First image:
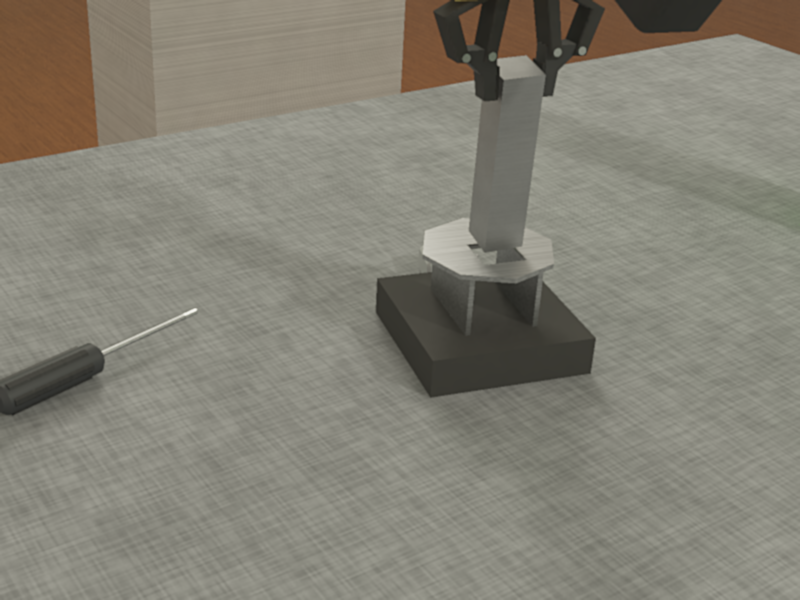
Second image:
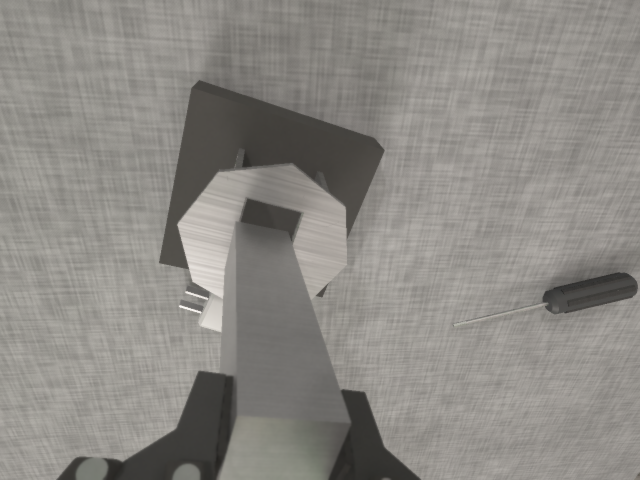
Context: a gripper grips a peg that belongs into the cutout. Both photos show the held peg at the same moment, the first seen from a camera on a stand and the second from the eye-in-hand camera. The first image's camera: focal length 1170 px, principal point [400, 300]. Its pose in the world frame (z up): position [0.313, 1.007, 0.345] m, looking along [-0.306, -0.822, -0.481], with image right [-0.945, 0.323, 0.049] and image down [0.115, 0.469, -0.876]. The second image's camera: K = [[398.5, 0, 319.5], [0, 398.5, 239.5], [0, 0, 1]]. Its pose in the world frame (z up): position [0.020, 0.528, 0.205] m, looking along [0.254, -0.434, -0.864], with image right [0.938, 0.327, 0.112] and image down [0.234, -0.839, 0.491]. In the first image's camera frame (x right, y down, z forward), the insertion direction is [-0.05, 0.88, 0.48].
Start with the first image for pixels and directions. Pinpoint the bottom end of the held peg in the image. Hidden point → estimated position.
[495, 238]
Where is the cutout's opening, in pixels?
[496, 252]
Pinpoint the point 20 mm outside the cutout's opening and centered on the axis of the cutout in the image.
[499, 221]
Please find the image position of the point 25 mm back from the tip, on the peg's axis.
[499, 203]
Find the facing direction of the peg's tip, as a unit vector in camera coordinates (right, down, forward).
[-0.05, 0.80, 0.60]
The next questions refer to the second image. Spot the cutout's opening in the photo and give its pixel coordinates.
[267, 230]
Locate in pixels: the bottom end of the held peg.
[256, 250]
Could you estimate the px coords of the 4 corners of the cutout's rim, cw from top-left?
[247, 199], [301, 213], [285, 259], [233, 247]
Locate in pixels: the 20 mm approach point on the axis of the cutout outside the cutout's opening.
[267, 252]
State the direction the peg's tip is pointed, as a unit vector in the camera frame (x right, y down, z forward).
[-0.19, -0.39, 0.90]
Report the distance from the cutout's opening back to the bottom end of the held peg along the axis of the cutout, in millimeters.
4.1
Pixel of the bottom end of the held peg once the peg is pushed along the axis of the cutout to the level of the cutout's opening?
[256, 246]
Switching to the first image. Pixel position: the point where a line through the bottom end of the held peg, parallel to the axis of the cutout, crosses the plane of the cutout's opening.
[494, 244]
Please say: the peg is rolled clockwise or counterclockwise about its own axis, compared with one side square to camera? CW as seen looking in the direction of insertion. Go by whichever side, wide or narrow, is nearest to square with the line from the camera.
counterclockwise
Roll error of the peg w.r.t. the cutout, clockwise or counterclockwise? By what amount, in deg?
1.7° counterclockwise
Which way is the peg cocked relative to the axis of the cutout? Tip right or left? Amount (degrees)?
1.0° left
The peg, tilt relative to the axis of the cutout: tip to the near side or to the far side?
far side
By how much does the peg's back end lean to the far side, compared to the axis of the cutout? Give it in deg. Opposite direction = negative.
-7.8
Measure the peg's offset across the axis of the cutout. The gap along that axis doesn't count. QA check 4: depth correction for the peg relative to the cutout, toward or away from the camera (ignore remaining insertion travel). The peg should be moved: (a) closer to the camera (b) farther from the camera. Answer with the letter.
a
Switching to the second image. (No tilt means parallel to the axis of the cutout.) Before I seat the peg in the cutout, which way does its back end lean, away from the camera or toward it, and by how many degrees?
Toward the camera, by 6.7 degrees.
